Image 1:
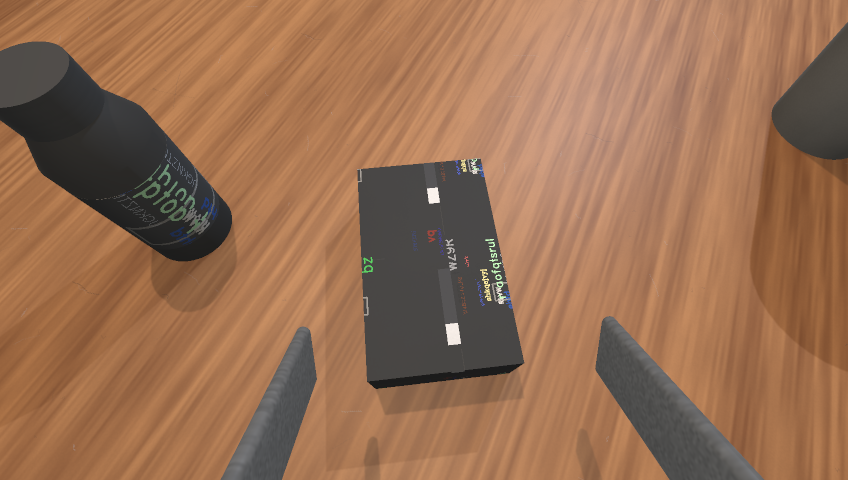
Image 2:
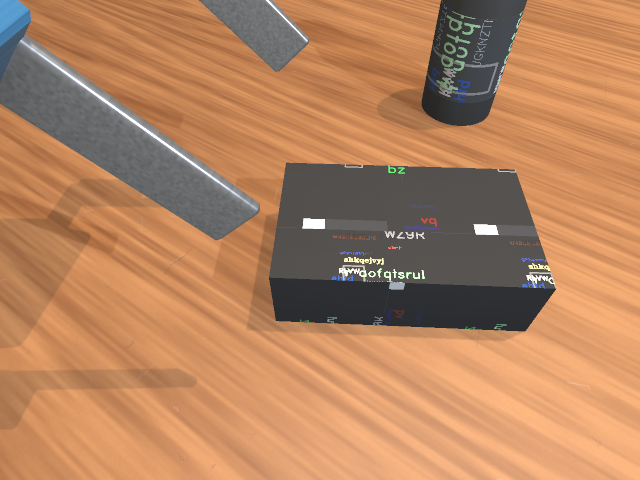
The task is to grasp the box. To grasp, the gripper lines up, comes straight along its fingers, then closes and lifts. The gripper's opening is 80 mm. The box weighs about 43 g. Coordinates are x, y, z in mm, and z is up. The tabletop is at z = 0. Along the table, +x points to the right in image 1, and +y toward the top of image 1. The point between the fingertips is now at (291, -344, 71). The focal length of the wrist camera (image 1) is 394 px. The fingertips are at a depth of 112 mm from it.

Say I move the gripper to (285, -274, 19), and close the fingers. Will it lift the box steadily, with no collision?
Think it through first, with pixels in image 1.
Open fingertips: (346, 221) and (512, 216)
Their height above the table: 19 mm
Way in: clear.
The fingers overlap it by 25 mm from their tips.
Width at the pads: 60 mm
Once gripped, the pads press on it head-on.
Weight: about 43 g
Center of mass: (430, 267)
The pads can hold that.
Answer: Yes.
